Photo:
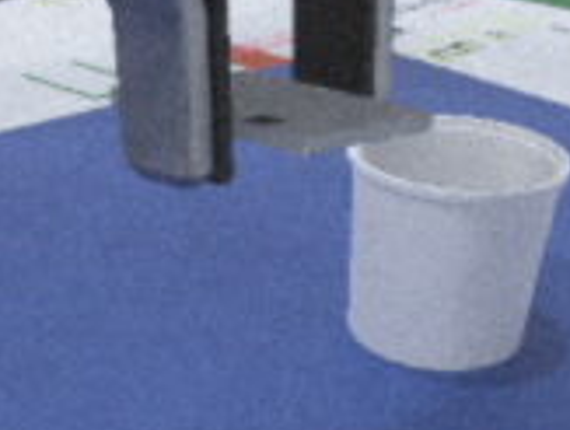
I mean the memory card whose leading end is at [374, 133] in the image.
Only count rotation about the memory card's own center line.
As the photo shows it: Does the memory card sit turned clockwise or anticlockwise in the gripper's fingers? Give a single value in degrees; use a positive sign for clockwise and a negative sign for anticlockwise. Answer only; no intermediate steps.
4.3

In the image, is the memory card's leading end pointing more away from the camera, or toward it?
toward
